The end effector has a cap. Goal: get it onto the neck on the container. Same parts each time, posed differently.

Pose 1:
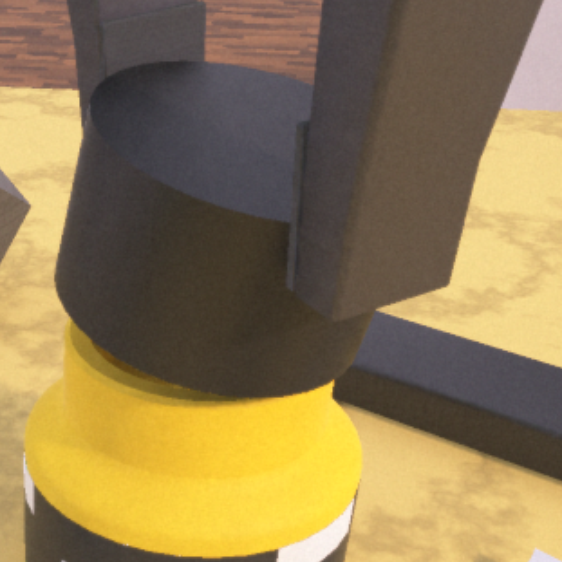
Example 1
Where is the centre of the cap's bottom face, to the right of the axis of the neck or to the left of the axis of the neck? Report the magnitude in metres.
0.0007 m right

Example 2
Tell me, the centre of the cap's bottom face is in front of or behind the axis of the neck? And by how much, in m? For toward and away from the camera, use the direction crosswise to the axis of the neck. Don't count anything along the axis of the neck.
0.0033 m in front

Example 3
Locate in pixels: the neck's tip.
(199, 331)

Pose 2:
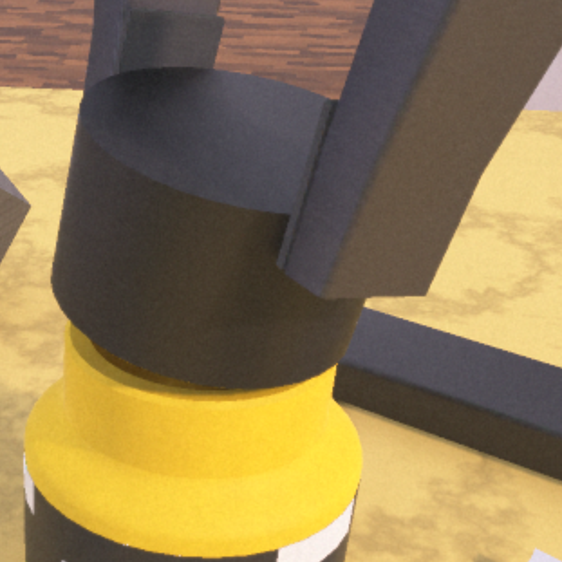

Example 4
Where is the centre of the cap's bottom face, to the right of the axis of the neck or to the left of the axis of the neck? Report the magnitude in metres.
0.0004 m left

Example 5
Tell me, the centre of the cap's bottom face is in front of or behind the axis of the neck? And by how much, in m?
0.0006 m behind

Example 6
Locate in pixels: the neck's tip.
(199, 331)

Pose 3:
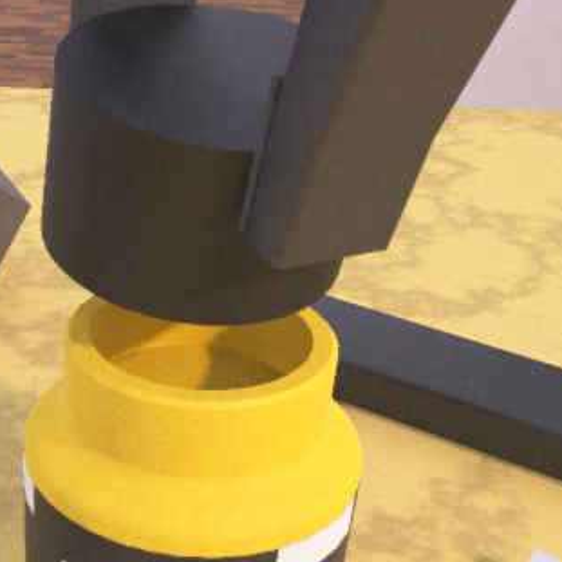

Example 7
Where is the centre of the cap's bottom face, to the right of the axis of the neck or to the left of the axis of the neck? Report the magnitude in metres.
0.0032 m left

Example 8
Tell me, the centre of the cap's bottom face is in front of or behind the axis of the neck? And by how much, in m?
0.0085 m behind

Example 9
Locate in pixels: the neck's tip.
(199, 331)

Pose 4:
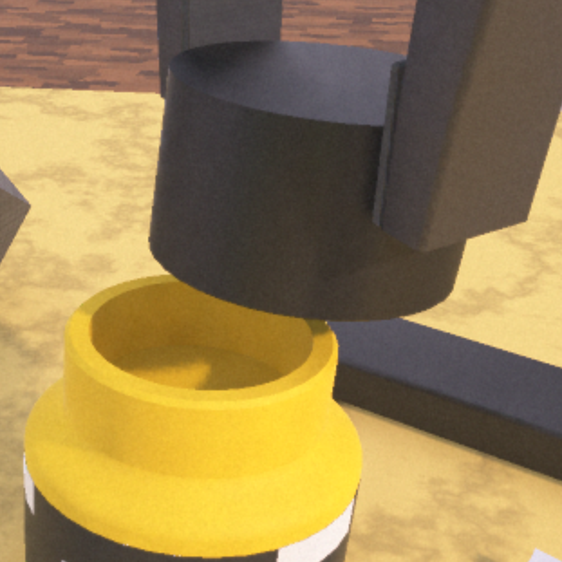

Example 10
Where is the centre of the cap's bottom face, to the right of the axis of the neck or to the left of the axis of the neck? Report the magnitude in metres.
0.0160 m right

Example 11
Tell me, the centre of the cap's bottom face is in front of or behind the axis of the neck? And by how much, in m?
0.0103 m behind

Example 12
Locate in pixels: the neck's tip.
(199, 331)

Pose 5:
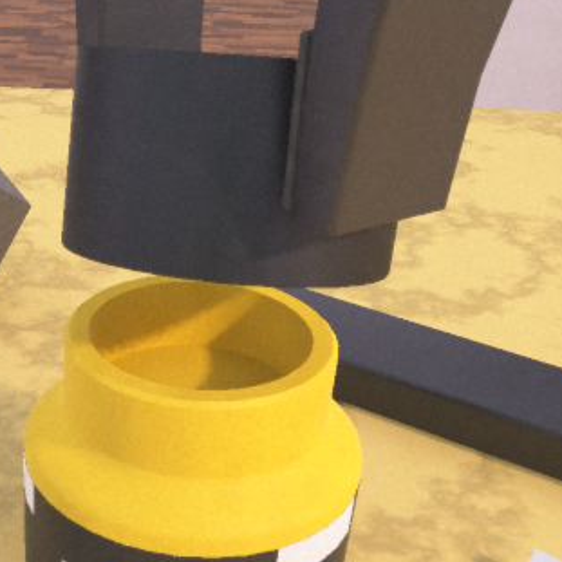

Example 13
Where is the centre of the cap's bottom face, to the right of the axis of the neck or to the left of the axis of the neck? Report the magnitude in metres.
0.0026 m right

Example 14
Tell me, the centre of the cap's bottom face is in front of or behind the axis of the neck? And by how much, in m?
0.0058 m in front

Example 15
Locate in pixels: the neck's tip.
(199, 331)

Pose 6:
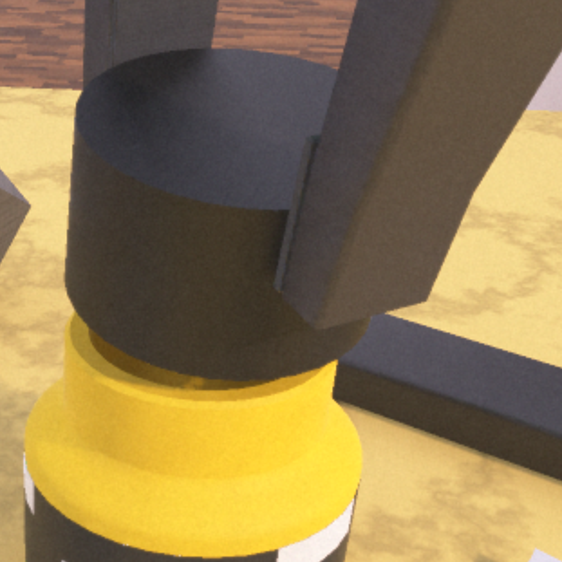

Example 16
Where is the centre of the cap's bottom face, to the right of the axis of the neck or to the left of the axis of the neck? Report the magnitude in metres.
0.0022 m right

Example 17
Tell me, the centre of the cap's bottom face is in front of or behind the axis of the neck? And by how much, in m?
0.0012 m behind

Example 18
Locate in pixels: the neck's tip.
(199, 331)

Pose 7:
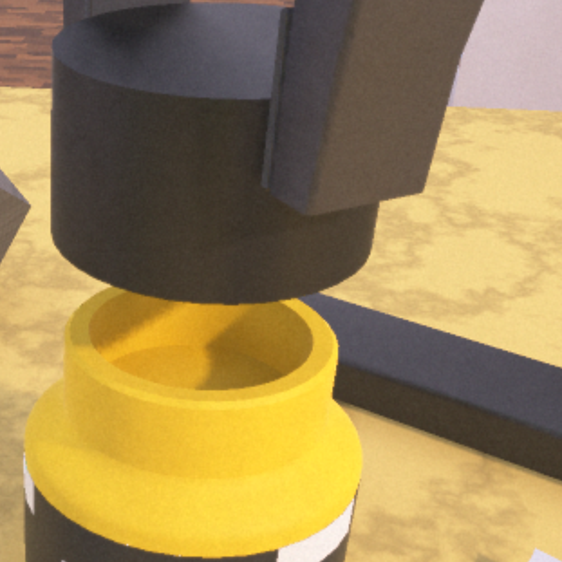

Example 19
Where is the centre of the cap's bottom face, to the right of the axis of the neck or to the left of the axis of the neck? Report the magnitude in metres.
0.0000 m

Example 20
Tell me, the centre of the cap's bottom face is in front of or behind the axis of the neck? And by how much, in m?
0.0000 m

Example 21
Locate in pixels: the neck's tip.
(199, 331)

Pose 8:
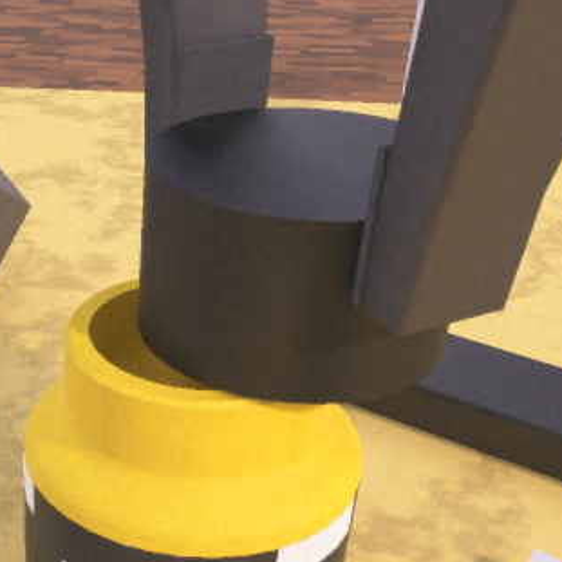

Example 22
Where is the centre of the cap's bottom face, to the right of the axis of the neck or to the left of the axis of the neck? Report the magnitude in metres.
0.0155 m right

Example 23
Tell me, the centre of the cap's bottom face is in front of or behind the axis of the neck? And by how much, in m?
0.0039 m behind

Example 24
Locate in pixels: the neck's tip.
(199, 331)
